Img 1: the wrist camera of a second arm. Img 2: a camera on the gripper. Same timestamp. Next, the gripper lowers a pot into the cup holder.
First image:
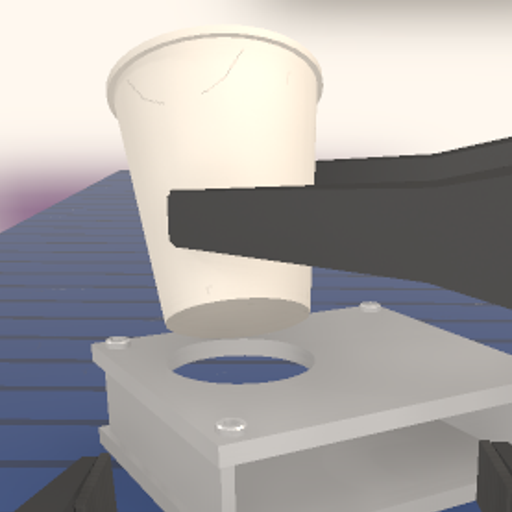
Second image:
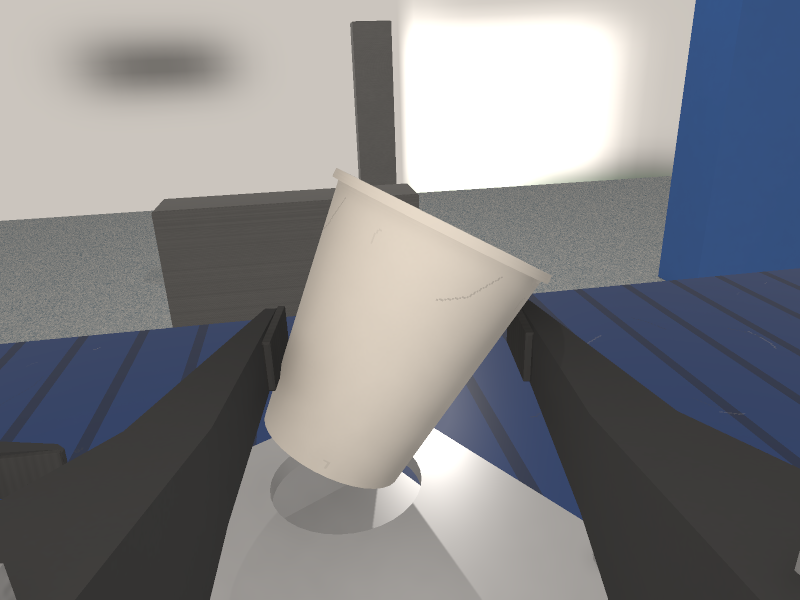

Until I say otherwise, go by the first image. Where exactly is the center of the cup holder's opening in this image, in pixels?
(240, 359)
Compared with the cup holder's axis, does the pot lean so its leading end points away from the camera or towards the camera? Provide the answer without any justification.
Towards
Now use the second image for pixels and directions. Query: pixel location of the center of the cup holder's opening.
(346, 479)
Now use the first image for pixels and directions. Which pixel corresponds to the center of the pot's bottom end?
(238, 319)
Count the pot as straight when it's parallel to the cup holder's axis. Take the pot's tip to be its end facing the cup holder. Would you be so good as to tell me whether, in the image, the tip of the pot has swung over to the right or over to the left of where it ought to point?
It has swung 4.4° over to the right.
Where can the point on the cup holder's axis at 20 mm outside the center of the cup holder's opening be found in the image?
(239, 279)
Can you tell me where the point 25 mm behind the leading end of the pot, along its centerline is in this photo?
(228, 220)
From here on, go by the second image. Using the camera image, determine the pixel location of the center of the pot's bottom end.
(332, 443)
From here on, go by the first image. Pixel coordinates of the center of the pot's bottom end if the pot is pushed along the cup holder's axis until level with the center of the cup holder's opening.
(239, 362)
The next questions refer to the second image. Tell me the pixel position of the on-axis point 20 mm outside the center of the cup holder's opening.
(340, 409)
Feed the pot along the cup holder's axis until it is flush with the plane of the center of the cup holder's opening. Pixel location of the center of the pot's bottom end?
(335, 479)
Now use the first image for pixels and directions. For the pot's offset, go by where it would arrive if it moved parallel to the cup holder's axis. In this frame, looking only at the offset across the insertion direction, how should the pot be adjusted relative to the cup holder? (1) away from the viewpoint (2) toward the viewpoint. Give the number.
1
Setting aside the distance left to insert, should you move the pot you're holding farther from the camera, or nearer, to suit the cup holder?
Farther
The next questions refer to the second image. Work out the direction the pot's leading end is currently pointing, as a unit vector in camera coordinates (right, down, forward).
[-0.44, 0.88, 0.15]
